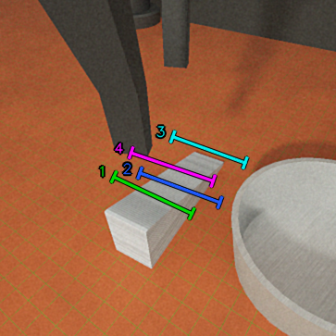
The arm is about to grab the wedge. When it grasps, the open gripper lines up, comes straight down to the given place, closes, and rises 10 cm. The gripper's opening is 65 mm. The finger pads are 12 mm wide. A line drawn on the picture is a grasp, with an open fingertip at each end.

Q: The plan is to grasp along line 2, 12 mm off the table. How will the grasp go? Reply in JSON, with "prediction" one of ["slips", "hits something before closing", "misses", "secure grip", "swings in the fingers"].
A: {"prediction": "secure grip"}
